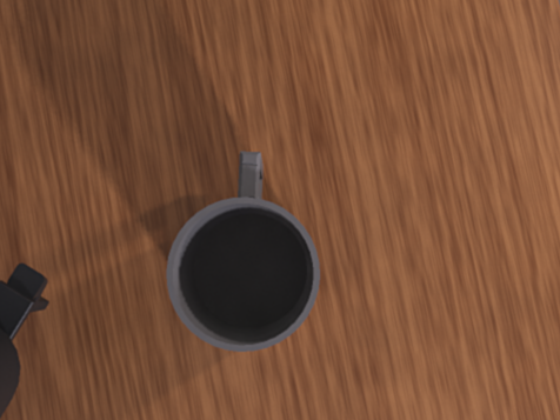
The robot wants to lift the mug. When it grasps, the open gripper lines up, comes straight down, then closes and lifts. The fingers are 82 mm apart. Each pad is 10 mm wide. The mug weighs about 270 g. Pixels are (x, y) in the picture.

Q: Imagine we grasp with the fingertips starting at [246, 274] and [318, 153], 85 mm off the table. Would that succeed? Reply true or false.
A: false
